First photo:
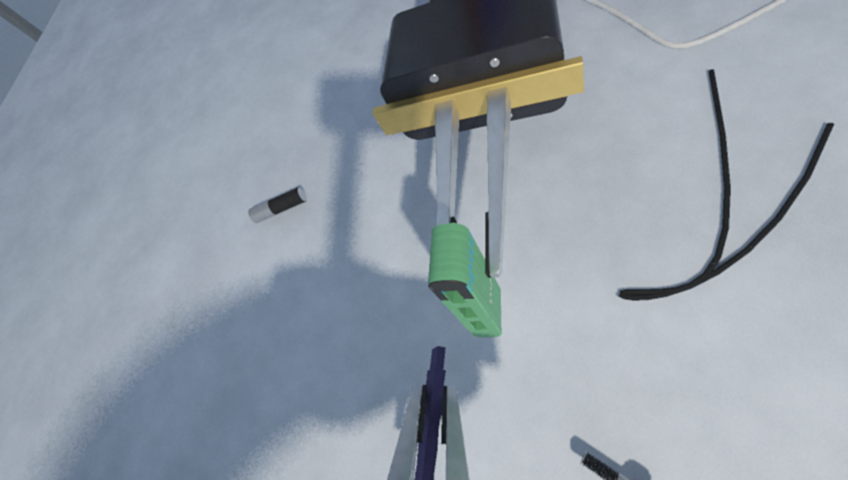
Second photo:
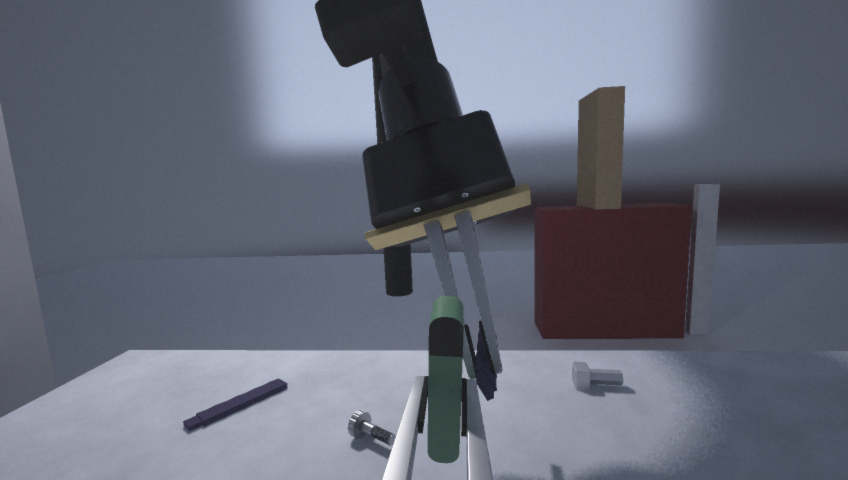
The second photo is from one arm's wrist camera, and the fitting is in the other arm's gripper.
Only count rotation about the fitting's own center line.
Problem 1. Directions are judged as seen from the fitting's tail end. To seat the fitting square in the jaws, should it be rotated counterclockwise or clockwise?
Counterclockwise
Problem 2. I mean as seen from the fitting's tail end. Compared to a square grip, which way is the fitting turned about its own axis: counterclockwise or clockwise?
Clockwise
